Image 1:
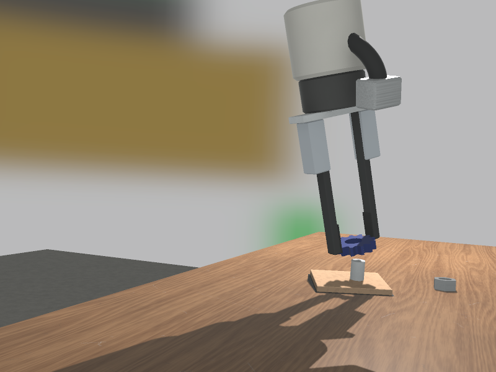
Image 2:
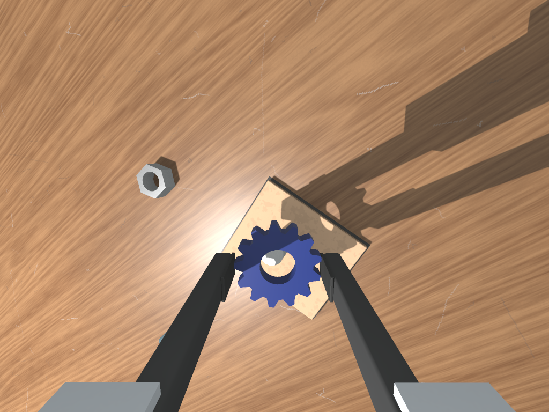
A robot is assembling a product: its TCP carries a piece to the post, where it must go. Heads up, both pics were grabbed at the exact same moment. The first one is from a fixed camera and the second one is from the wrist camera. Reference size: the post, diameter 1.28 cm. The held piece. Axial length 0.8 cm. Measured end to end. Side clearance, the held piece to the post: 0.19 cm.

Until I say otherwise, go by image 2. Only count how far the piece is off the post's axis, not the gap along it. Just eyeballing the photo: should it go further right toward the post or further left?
It should go further left.
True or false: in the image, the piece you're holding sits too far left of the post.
False
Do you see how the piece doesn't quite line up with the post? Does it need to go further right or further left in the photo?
It needs to go further left.
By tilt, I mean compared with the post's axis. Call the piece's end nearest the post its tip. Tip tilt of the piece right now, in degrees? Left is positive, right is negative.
+12°
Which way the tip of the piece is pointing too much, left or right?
It points too much to the left.
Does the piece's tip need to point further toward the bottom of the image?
Yes
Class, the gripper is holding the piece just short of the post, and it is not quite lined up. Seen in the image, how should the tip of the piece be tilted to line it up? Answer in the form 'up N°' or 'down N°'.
down 5°
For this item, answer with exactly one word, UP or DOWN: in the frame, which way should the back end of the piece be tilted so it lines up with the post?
UP
